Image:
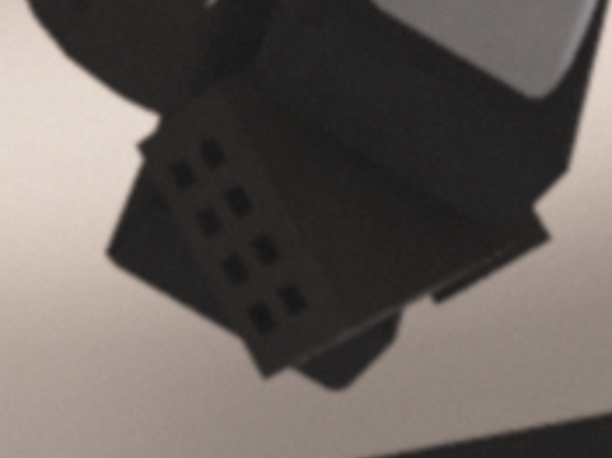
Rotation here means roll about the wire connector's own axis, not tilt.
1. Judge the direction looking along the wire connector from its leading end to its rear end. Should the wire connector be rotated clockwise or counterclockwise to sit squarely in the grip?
counterclockwise
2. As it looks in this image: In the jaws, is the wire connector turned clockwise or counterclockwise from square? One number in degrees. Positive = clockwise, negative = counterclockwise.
10
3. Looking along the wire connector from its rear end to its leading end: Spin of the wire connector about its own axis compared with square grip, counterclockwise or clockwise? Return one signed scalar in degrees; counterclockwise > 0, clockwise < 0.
10
